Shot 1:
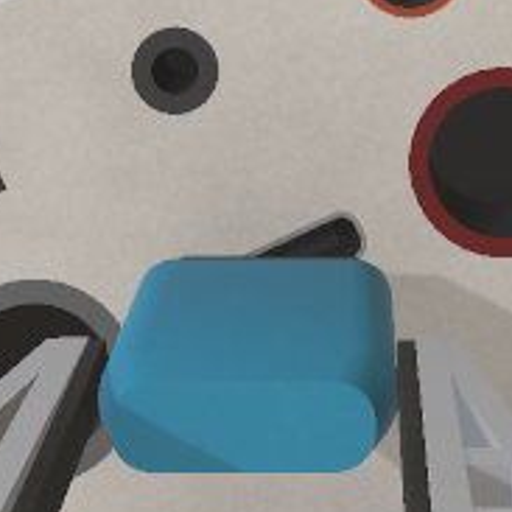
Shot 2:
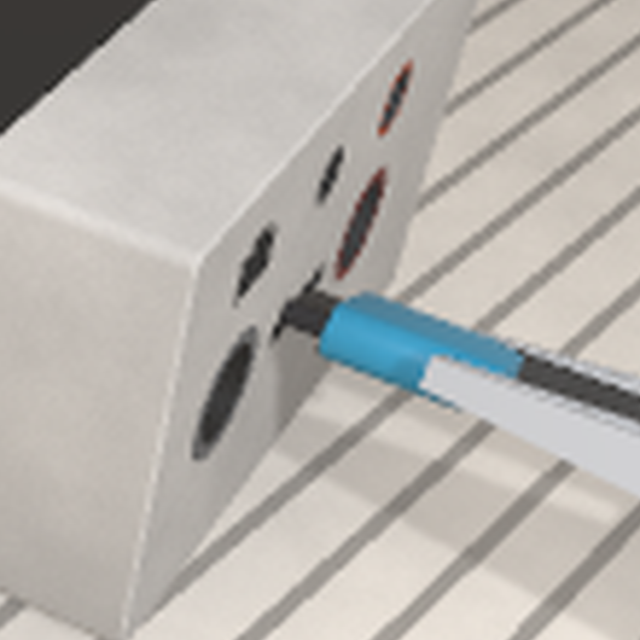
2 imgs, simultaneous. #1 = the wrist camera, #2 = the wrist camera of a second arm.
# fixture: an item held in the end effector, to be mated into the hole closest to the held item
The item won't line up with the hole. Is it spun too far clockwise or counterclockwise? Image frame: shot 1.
It's spun 25.1° too far clockwise.
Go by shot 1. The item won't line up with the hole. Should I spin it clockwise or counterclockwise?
Spin it 25.1° counterclockwise.
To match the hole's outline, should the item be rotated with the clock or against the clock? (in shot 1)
against
